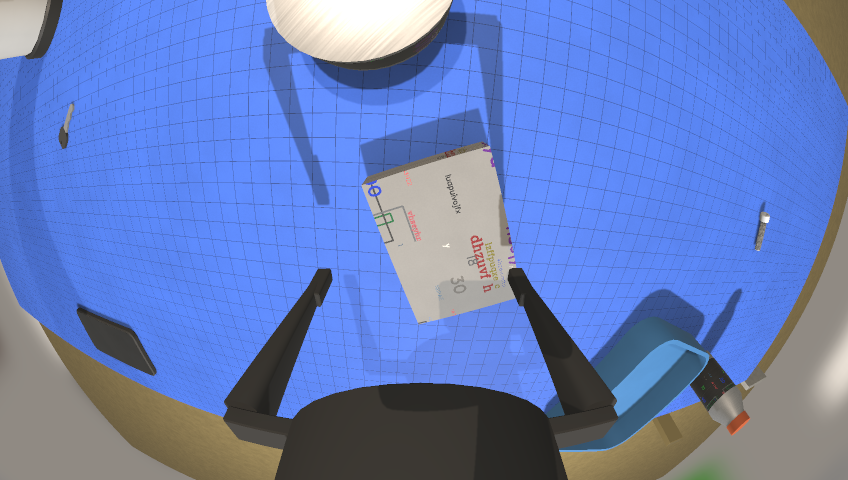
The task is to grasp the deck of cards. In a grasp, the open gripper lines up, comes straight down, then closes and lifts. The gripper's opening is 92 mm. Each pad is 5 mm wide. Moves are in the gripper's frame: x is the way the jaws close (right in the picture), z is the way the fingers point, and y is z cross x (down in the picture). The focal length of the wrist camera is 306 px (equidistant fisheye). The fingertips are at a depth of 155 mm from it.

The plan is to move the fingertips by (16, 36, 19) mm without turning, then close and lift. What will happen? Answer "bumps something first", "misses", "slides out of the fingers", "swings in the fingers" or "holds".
slides out of the fingers

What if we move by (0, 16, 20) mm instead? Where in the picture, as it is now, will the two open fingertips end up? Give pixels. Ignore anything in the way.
(344, 280) and (496, 280)

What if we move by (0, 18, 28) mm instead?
(347, 276) and (493, 276)

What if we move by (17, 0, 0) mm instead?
(363, 275) and (537, 273)
